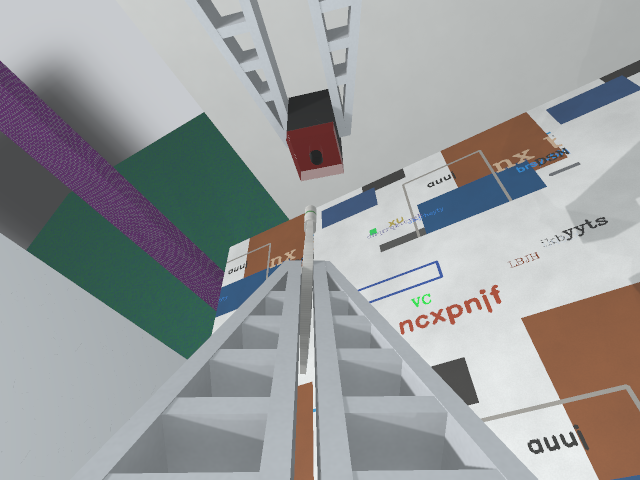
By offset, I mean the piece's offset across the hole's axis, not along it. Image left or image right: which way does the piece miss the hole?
Image left
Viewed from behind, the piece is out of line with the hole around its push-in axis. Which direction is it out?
Clockwise
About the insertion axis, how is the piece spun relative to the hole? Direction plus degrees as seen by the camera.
CW 15°
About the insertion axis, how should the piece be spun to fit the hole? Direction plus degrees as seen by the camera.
CCW 15°
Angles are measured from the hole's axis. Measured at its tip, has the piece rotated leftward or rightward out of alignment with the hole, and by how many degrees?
Rightward, 2°
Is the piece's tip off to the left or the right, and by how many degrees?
The right, 2°
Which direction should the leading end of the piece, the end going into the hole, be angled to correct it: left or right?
left
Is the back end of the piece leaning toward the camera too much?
Yes
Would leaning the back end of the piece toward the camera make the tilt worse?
Yes
